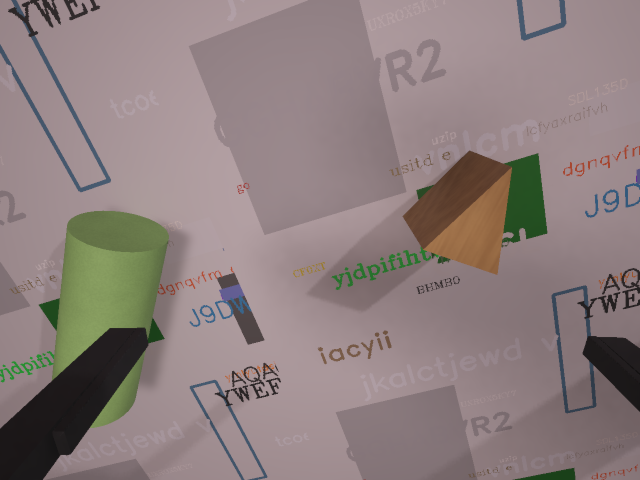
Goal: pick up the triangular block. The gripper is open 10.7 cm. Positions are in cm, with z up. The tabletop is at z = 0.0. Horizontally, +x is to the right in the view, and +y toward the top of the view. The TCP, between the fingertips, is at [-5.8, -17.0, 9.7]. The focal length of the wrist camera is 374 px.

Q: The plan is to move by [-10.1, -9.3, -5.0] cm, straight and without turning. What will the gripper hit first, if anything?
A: Nothing

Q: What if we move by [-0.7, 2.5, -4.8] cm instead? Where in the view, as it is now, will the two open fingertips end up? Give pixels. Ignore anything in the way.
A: [177, 190] and [492, 195]

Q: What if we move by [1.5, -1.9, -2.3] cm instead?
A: [235, 344] and [569, 350]
